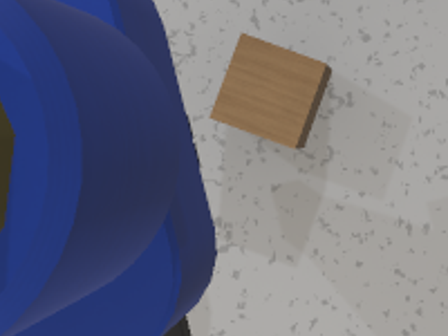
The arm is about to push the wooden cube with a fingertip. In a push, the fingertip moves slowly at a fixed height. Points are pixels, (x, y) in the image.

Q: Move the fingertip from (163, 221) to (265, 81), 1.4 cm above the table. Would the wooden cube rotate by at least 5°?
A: Yes
